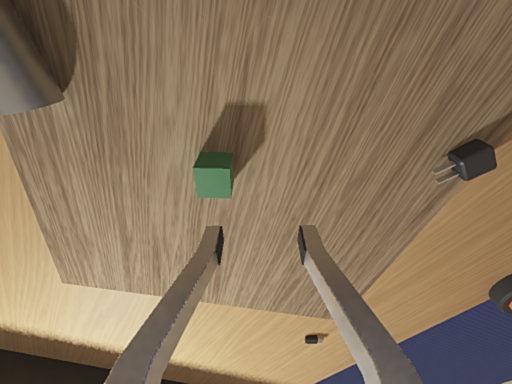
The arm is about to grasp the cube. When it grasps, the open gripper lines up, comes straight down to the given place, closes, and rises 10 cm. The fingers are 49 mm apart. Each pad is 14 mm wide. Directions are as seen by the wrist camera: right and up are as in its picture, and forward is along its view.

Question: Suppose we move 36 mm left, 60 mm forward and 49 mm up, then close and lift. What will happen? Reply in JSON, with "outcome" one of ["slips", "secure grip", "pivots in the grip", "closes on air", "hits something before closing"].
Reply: {"outcome": "secure grip"}
